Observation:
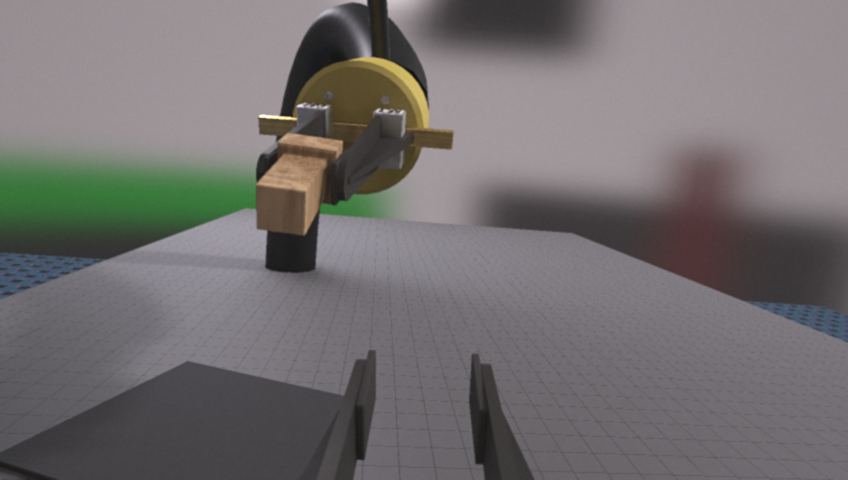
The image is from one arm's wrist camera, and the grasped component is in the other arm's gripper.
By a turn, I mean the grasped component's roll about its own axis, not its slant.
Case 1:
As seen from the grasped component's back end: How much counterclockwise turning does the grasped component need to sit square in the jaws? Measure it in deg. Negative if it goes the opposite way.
-5

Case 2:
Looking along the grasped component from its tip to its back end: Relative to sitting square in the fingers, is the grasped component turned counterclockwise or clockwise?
Clockwise
